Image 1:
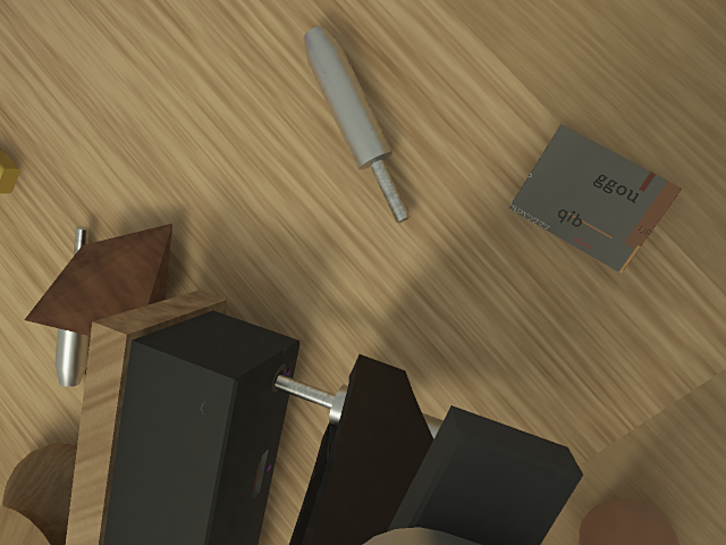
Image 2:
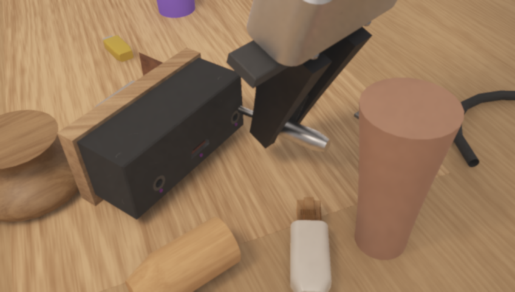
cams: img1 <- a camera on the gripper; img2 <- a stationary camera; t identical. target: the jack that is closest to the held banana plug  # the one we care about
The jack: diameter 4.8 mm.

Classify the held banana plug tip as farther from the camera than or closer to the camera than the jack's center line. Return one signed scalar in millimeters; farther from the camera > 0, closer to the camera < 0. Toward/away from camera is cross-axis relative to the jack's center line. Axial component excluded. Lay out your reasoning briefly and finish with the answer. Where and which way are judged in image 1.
Image 1: leading end at [276, 380], jack at [279, 378]
Image 2: leading end at [239, 108], jack at [235, 117]
Let g be the gap along the axis, d the offset away from image 1's camera, and s the offset downward in image 1
s ≈ 0.9 mm
In image 1 it looks -0.4 mm out along the axis: 0.94 g + 0.35 d = -0.4
In image 2 it looks -5.1 mm across the axis (down is positive): 0.95 d + 0.32 s = -5.1
Solving: g = 1.7 mm, d = -5.7 mm
Answer: -5.7
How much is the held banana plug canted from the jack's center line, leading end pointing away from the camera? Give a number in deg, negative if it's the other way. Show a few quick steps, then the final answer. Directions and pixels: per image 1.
If it were straight, the held banana plug would be seen about 69° from end-on
It's seen about 69° from end-on
Its rear end leans 69 - 69 = 0°
Answer: 0
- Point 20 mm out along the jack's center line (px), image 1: [345, 402]
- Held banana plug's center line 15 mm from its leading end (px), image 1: [327, 399]
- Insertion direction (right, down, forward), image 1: [-0.92, -0.28, 0.28]
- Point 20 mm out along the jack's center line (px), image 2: [264, 129]
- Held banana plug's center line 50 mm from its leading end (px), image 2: [316, 141]
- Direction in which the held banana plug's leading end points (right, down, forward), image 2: [-0.82, -0.37, 0.44]
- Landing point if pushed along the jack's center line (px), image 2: [236, 107]
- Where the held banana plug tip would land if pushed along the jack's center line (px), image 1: [271, 378]
